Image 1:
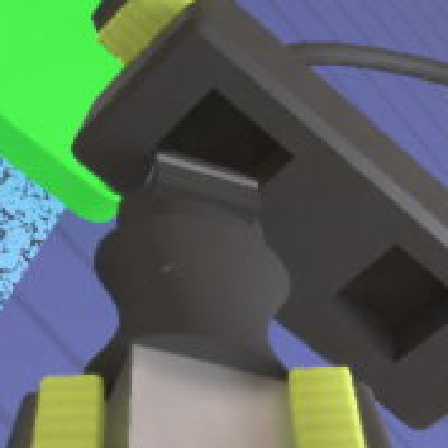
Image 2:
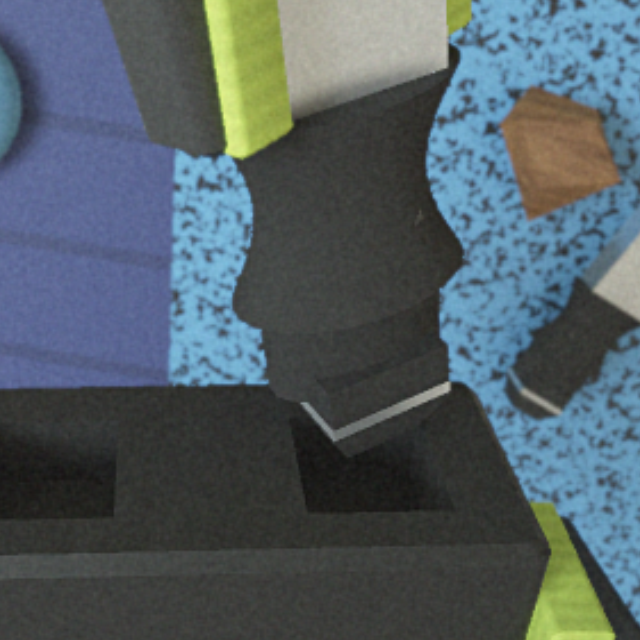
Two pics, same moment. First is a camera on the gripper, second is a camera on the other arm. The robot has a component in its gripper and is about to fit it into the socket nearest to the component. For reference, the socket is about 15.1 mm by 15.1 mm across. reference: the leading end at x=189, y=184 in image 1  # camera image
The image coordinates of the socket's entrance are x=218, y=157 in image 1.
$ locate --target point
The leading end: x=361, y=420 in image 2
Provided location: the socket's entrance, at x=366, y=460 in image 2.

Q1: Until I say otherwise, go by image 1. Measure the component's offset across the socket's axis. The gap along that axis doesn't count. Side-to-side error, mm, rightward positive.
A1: -3.0 mm
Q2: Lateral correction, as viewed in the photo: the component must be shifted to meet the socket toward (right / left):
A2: Right
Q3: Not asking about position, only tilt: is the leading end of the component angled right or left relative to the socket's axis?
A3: Left
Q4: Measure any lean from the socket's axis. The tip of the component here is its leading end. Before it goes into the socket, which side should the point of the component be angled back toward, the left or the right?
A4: It should be angled back toward the right.
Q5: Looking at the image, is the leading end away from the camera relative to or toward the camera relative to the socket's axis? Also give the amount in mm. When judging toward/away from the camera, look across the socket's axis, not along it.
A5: 4.6 mm away
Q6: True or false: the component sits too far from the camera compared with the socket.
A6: True
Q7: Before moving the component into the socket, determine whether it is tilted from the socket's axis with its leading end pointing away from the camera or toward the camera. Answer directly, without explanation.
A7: Toward
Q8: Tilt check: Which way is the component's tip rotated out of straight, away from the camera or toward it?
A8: The tip is rotated 4° toward the camera.
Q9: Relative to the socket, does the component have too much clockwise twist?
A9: No.
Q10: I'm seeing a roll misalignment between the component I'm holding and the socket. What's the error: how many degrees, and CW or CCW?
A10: 21° CCW
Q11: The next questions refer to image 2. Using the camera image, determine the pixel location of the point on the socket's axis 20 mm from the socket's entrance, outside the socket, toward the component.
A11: x=388, y=305
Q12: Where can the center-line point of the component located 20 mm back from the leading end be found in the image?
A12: x=347, y=271
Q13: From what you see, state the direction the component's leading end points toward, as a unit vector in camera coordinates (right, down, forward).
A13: [0.17, 0.83, 0.53]
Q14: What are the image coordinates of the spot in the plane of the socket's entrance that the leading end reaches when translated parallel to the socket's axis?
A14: x=360, y=427
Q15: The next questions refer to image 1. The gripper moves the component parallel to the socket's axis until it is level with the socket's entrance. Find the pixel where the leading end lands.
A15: x=190, y=180
